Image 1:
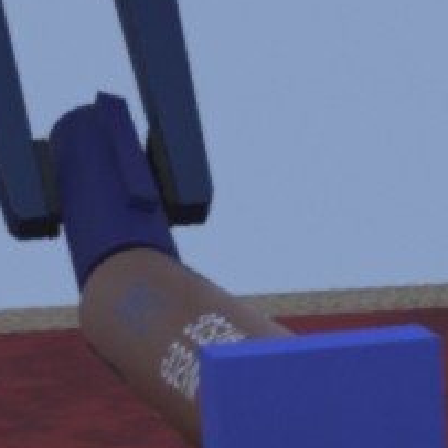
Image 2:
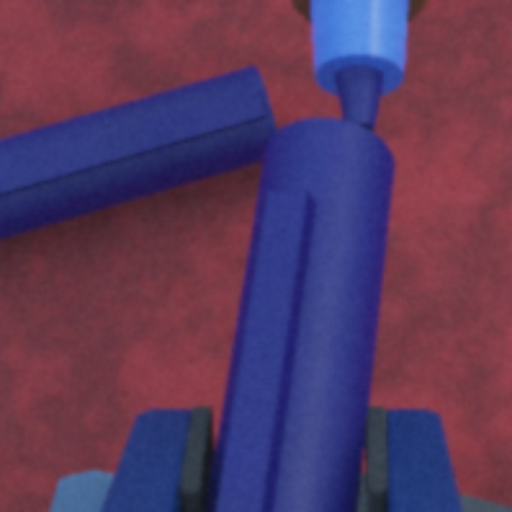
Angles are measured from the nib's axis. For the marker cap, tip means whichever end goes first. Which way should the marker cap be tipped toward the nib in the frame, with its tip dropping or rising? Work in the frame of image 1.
rising
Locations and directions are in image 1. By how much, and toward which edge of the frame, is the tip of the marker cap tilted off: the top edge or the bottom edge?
14° toward the bottom edge
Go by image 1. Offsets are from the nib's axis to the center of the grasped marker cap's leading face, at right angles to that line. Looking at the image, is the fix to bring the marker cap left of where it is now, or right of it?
The fix is to bring it left.
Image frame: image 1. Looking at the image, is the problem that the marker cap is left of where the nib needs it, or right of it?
It's right of it.
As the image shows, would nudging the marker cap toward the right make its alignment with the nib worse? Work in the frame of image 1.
Yes
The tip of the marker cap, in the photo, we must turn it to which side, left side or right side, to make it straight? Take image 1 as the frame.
right
